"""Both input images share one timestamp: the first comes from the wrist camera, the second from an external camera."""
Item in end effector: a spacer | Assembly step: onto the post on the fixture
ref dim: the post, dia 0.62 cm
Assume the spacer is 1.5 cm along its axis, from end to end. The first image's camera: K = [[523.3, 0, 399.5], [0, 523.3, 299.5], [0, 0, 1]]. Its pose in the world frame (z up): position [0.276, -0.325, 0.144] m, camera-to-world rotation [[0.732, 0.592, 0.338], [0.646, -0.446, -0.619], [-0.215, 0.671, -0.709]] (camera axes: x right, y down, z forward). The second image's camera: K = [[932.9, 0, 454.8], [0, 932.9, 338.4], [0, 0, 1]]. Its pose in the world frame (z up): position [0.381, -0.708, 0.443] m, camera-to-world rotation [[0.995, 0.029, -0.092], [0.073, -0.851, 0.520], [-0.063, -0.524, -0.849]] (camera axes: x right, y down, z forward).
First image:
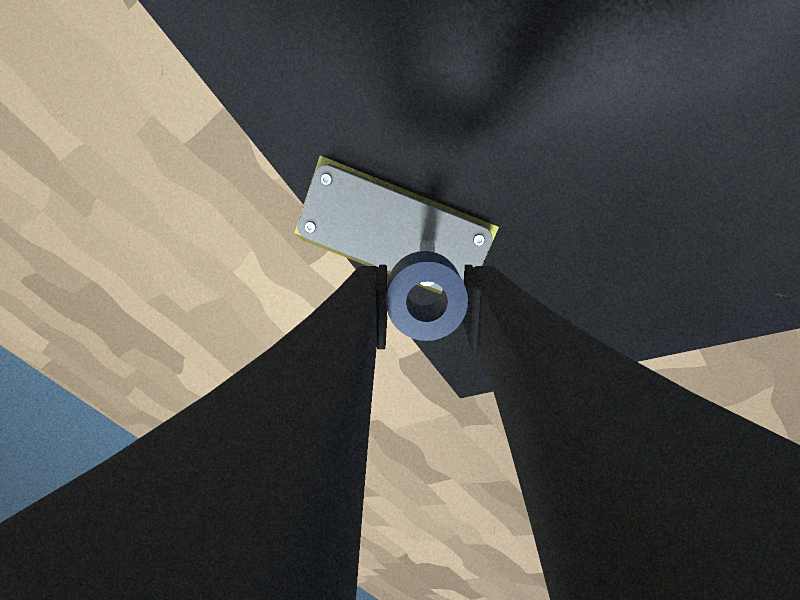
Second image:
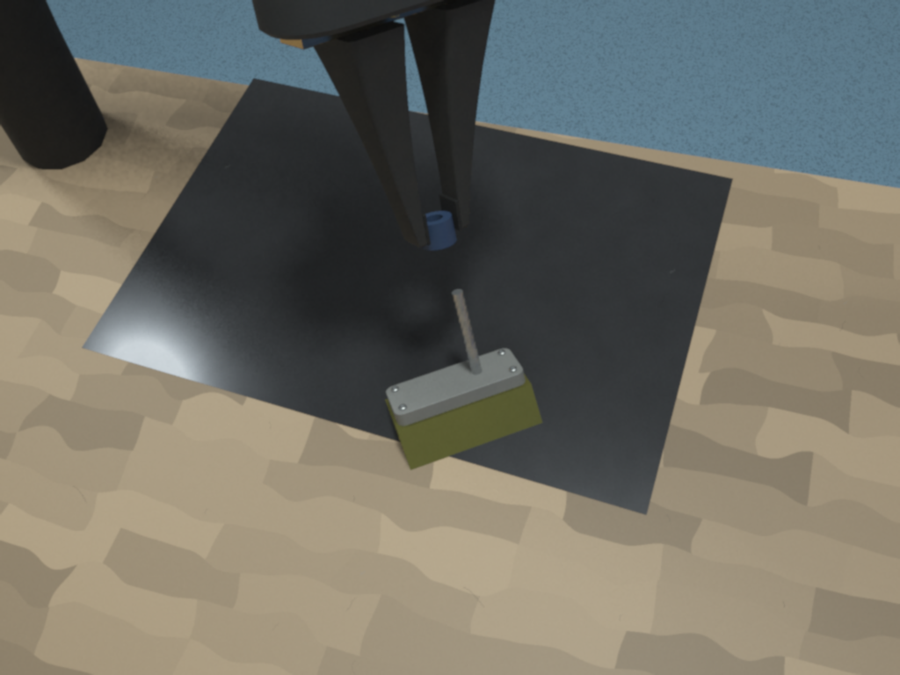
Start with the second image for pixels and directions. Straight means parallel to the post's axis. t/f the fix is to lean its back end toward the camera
true
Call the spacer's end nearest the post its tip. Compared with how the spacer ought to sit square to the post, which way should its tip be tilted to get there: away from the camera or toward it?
Away from the camera
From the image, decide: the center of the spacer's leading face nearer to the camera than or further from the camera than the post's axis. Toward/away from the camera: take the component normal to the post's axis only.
Further
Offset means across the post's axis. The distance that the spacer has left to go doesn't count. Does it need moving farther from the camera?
No.
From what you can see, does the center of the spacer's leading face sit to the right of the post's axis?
No
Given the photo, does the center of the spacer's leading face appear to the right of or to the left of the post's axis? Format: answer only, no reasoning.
Left
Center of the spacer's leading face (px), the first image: [424, 287]
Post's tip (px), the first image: [427, 276]
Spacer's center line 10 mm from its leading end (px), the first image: [425, 296]
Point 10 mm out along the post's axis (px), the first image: [427, 284]
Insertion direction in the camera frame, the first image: [0.05, -0.28, 0.96]
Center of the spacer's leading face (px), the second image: [439, 243]
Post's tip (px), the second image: [457, 291]
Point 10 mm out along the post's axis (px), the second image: [453, 276]
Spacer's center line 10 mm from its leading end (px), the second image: [435, 226]
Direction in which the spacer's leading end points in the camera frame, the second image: [0.19, 0.86, 0.47]
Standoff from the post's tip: 29.5 mm
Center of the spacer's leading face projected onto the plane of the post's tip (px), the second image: [451, 290]
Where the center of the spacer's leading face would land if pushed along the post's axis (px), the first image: [424, 262]
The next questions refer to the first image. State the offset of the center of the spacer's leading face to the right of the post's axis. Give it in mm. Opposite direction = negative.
-0.9
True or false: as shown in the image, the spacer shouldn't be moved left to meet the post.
True
